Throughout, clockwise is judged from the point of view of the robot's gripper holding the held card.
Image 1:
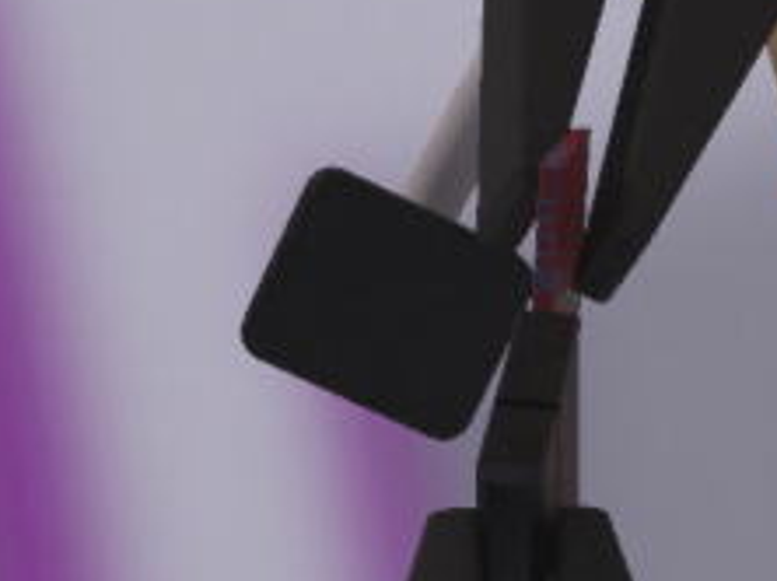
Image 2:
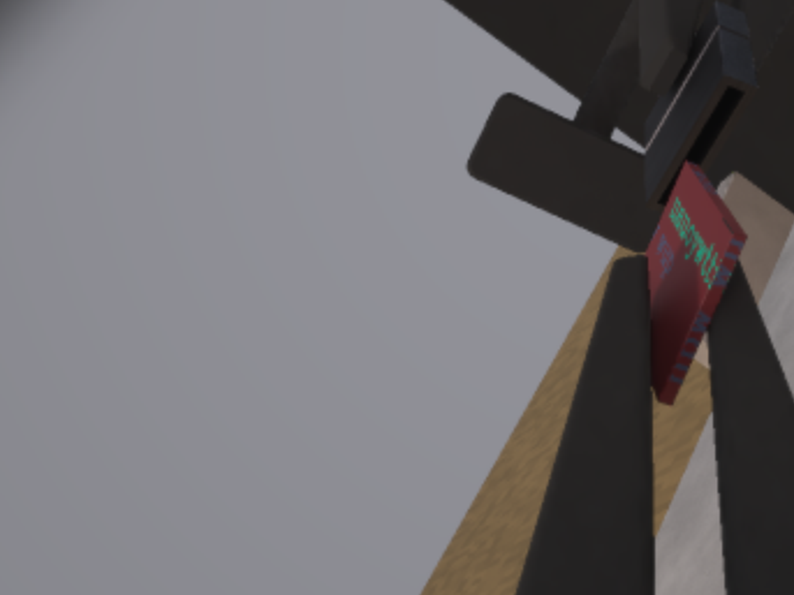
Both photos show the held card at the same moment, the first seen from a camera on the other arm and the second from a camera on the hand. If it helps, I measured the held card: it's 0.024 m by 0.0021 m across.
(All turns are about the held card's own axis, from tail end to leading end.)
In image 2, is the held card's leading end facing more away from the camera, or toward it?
away
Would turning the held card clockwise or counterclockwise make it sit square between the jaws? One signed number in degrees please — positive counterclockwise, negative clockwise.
25.9
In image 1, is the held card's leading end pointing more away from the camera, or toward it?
toward
